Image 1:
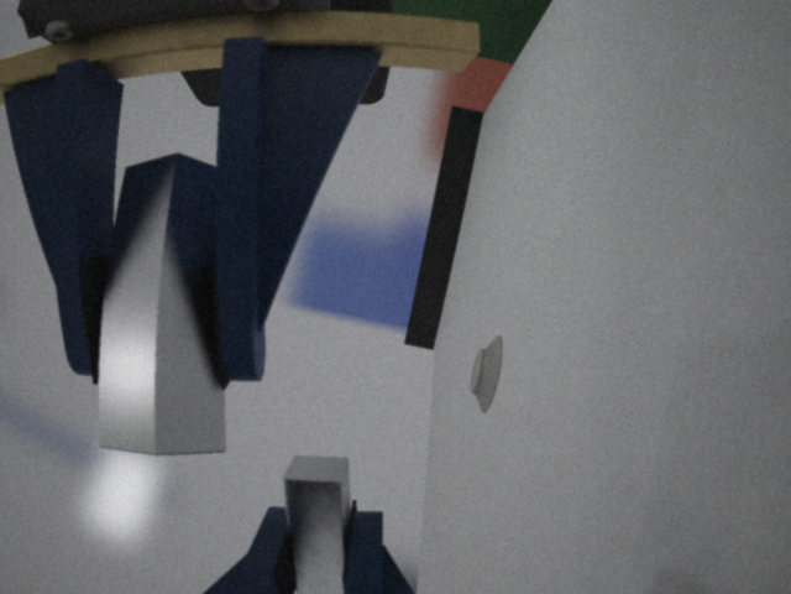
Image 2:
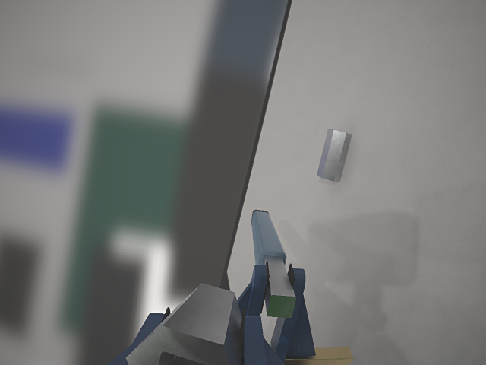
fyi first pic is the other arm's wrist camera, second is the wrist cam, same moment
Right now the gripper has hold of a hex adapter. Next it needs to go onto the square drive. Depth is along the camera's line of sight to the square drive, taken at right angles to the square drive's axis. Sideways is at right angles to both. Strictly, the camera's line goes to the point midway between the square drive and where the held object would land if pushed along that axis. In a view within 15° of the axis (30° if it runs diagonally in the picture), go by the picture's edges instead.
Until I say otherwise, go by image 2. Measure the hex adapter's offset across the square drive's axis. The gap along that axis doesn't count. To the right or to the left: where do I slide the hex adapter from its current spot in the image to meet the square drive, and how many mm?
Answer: To the right, 25.1 mm
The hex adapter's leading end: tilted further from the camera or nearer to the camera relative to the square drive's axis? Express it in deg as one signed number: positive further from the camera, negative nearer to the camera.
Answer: 16
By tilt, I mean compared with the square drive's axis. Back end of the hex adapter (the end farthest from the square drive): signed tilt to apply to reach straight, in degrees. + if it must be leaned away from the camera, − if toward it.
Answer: 16°
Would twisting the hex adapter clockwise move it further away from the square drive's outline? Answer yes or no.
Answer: Yes
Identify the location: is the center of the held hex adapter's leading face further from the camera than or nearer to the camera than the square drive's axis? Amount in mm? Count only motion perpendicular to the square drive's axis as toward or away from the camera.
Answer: Further, 0.6 mm
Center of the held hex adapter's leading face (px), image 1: [166, 447]
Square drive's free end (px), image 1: [317, 467]
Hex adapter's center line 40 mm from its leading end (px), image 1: [177, 216]
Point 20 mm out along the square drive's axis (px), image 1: [312, 346]
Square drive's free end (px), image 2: [281, 306]
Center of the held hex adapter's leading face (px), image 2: [211, 313]
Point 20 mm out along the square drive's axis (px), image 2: [289, 340]
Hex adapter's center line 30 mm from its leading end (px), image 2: [195, 347]
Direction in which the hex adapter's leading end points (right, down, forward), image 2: [0.01, 0.19, 0.98]
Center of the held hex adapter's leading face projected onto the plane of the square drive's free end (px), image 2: [212, 309]
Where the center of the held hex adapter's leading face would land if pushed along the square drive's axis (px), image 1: [169, 464]
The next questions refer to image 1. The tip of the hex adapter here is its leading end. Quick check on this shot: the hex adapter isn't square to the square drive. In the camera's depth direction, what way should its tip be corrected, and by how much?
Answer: Away from the camera, 16°
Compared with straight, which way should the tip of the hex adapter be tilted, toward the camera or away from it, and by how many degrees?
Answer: Away from the camera, 16°
